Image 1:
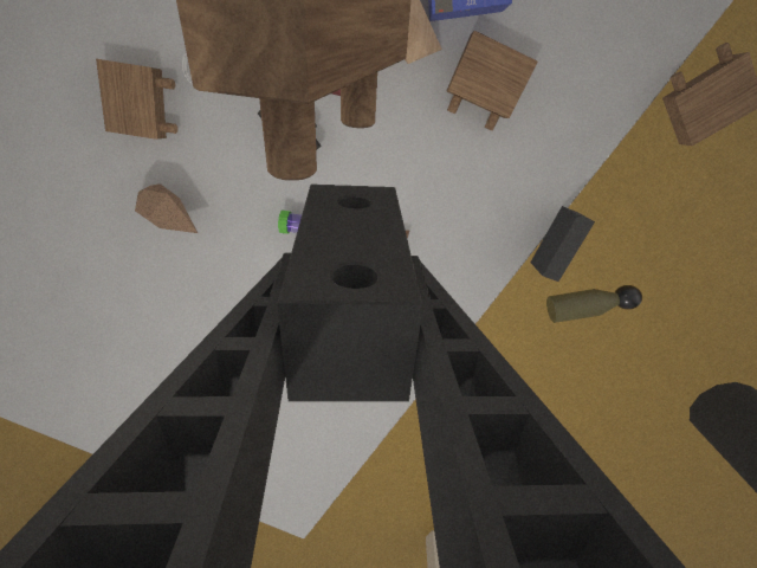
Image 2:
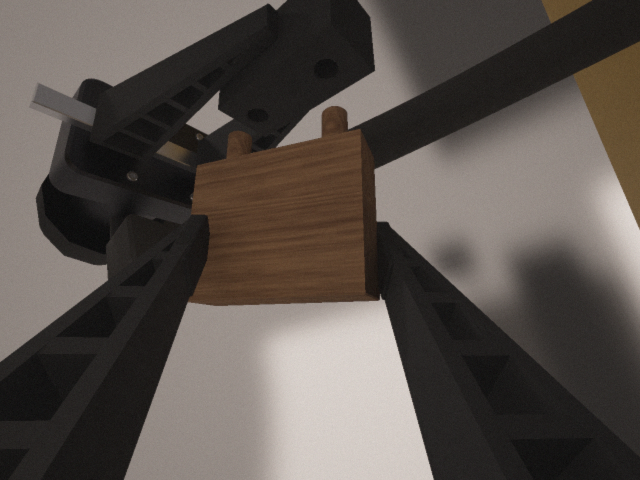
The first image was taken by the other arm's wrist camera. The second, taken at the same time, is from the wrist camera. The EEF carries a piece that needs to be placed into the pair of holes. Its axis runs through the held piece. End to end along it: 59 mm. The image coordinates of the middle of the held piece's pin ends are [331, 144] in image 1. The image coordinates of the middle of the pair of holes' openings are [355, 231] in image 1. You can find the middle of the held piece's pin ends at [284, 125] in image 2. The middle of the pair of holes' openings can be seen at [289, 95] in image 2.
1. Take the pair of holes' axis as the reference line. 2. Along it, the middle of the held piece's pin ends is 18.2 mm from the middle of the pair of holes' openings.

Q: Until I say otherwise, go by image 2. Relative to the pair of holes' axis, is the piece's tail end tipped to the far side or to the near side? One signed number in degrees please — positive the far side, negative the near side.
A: 2
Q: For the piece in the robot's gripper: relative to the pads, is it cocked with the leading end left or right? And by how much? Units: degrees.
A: 0 deg
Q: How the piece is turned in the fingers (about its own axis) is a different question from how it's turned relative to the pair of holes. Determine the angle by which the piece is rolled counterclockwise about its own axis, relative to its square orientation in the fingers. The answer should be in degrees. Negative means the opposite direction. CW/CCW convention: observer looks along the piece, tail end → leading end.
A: 27
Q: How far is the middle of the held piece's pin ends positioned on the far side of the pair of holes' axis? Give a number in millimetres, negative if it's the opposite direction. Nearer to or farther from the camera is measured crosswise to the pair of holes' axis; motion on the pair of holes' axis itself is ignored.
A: -6.3
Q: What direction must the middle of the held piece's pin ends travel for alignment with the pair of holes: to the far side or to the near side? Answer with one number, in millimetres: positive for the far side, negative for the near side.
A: 6.3
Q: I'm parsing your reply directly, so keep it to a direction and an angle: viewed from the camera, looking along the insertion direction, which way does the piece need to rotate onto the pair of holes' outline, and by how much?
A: counterclockwise 18°
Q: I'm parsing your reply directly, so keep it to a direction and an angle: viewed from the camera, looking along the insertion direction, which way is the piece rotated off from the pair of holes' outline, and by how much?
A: clockwise 18°
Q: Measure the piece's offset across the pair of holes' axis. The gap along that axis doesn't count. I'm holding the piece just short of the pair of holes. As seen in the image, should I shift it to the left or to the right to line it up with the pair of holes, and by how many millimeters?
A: To the right, 1.4 mm
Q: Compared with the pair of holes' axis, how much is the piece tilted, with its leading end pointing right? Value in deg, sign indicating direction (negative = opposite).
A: 1
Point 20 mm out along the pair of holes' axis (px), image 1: [357, 140]
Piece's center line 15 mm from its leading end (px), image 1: [329, 62]
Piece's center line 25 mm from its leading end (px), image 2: [281, 192]
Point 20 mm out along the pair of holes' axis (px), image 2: [288, 141]
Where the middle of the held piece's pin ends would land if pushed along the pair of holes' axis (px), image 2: [285, 82]
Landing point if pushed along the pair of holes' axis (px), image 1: [332, 224]
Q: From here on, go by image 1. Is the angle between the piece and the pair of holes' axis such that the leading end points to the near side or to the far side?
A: Far side
